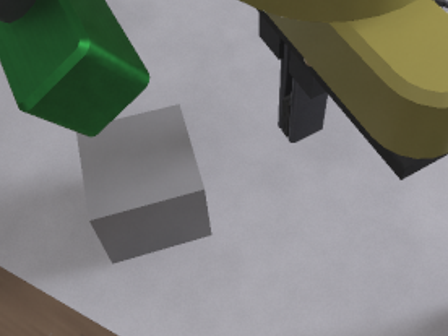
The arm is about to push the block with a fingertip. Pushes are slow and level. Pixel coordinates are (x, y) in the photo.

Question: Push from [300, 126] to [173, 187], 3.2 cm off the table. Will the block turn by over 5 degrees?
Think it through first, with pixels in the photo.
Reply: In the photo, it goes mostly left.
The center of mass is at [146, 183]. Projected to the push's height, it's at [140, 166].
The push's line passes below the center of mass.
Pushing left, below the center of mass, turns it clockwise.
Answer: Yes.
